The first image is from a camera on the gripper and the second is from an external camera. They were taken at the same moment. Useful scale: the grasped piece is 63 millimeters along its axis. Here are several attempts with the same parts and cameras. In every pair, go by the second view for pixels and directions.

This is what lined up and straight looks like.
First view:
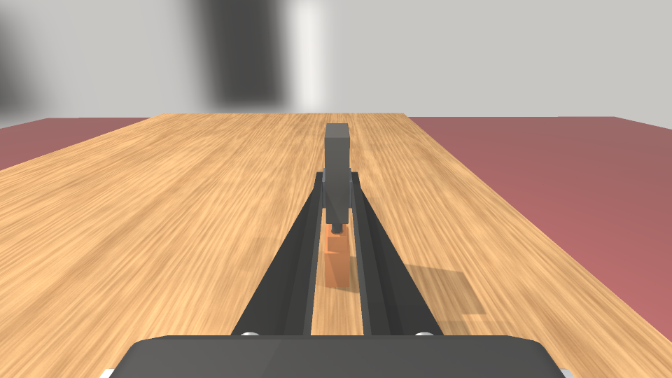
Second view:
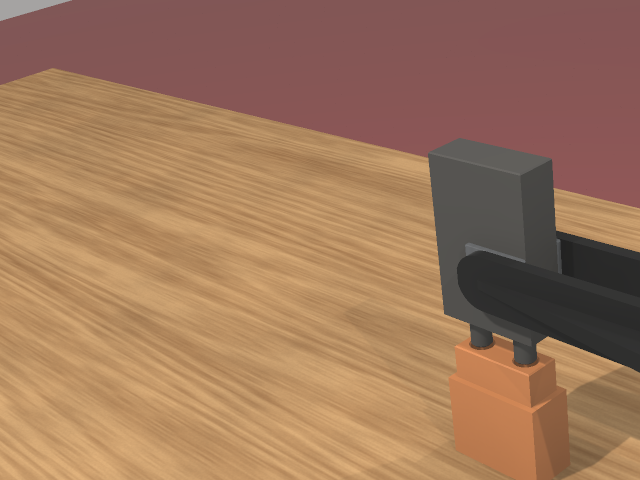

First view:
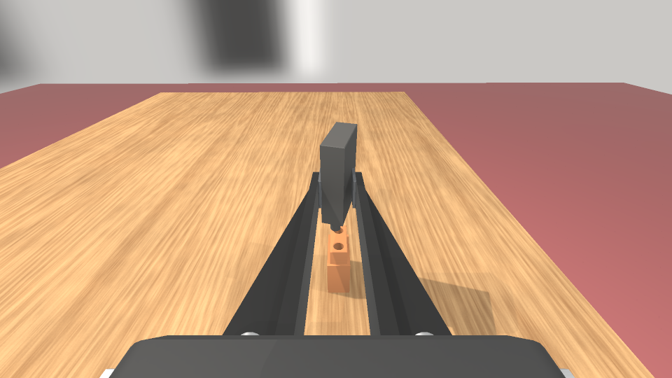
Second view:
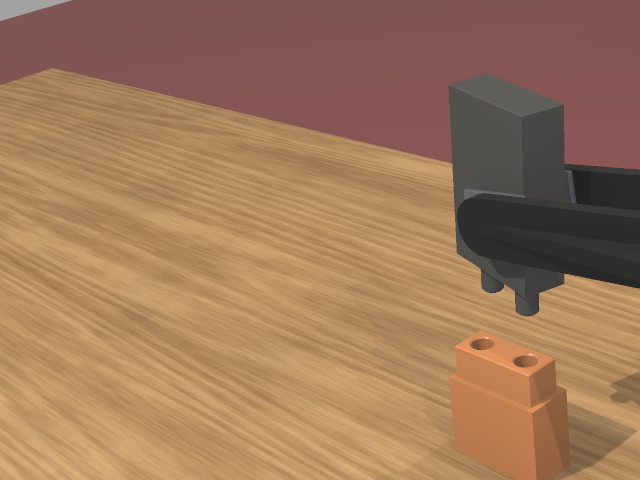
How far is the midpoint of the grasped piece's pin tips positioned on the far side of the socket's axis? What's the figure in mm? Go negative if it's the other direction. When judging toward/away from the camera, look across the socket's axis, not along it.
-3
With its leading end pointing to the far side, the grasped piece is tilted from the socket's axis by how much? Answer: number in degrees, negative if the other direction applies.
1
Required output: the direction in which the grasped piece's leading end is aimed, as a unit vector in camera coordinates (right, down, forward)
[0.10, 0.89, 0.44]

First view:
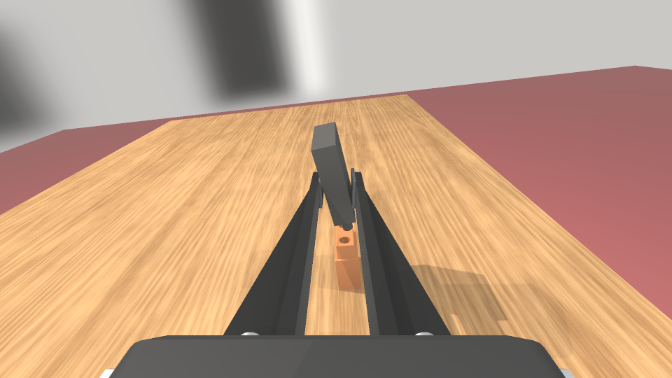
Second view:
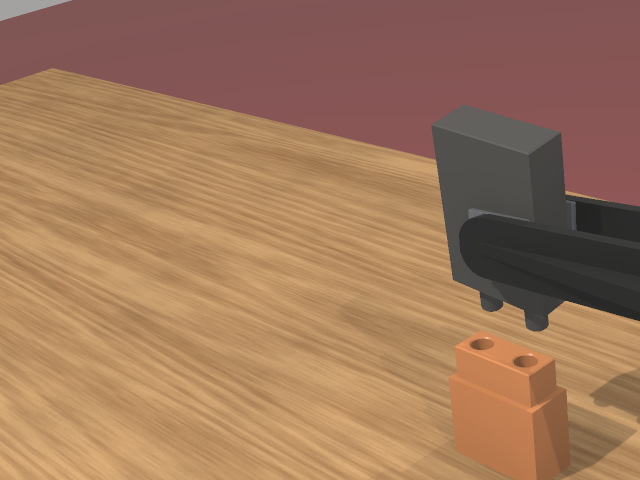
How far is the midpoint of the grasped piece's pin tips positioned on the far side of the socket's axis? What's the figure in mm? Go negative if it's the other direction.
1
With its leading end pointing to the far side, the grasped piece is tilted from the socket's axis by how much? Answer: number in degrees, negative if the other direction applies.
8
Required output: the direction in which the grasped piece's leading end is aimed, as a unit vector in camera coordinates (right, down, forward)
[0.18, 0.83, 0.53]

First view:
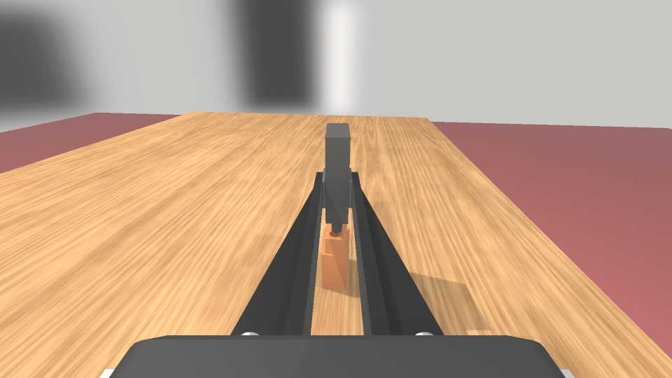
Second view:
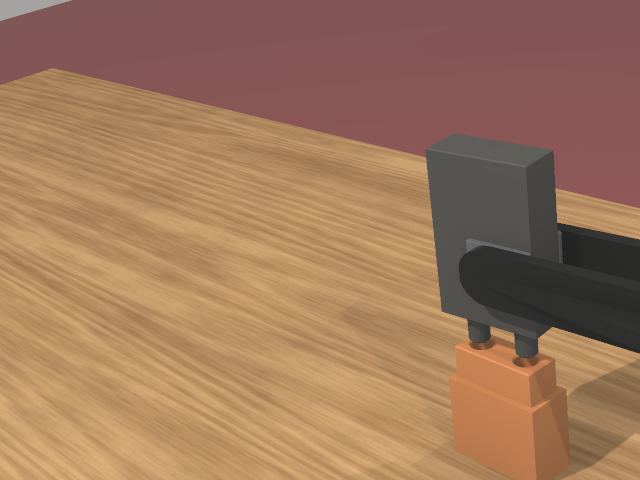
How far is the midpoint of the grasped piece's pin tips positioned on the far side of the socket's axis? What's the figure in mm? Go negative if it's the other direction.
0
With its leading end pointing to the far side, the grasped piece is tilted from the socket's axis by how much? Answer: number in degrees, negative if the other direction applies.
0
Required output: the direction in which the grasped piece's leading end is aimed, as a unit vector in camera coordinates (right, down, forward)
[0.13, 0.90, 0.41]
